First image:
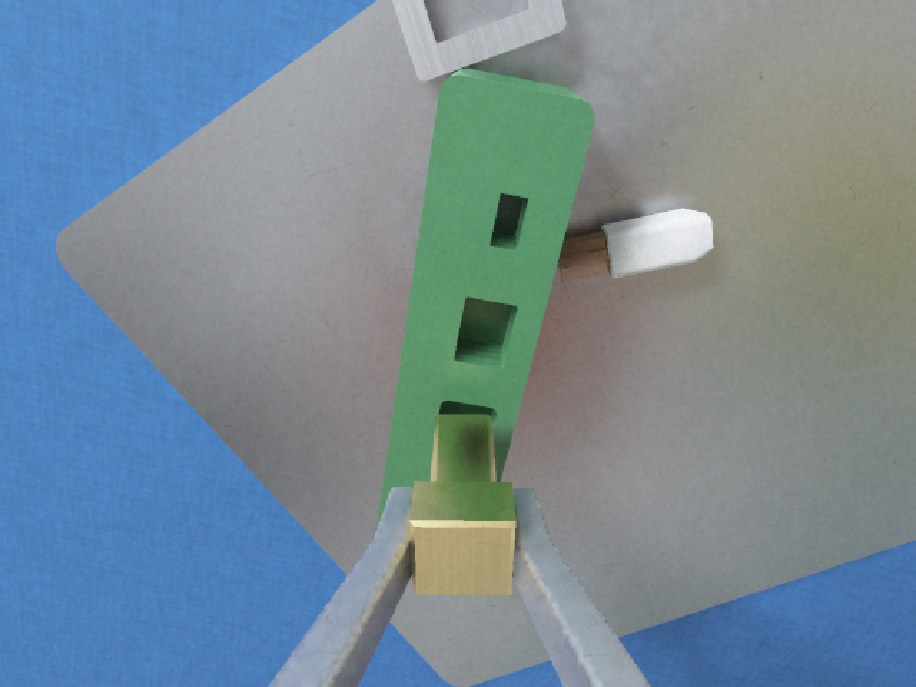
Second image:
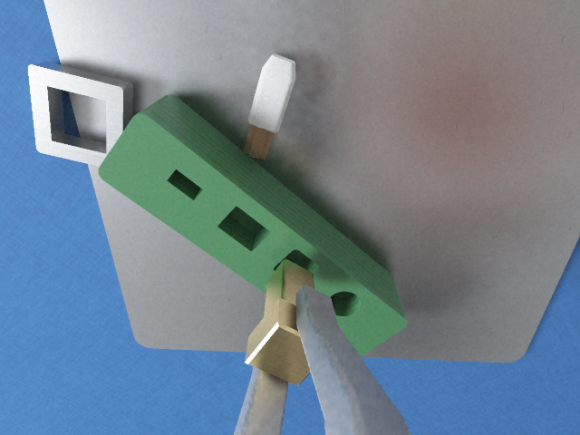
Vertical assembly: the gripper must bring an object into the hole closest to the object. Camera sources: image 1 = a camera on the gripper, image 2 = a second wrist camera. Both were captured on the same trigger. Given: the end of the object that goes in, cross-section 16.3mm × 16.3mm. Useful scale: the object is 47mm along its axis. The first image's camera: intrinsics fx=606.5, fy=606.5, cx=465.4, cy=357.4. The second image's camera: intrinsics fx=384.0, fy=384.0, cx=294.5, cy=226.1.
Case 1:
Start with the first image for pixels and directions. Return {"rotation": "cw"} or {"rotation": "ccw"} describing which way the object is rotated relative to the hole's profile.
{"rotation": "ccw"}
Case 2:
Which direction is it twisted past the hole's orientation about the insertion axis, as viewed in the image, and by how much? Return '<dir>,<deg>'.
counterclockwise,9.5
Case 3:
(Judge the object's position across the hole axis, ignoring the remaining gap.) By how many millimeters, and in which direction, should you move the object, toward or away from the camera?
3 mm away from the camera
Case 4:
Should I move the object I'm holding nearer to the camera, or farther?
I should move it farther.
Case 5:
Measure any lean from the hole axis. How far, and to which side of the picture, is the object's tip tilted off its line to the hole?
2.7° to the left
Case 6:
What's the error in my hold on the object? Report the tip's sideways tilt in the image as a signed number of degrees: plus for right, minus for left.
-2.7°
